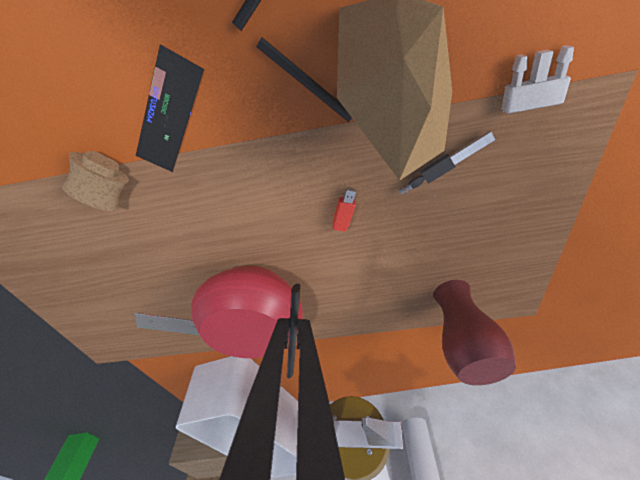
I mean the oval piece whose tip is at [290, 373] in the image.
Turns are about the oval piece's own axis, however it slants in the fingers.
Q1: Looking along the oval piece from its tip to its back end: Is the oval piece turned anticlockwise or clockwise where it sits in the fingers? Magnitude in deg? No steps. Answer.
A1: anticlockwise, 20°

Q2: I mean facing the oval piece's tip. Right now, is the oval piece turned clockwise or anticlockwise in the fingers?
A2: anticlockwise

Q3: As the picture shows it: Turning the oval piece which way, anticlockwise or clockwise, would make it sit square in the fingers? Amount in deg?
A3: anticlockwise, 20°
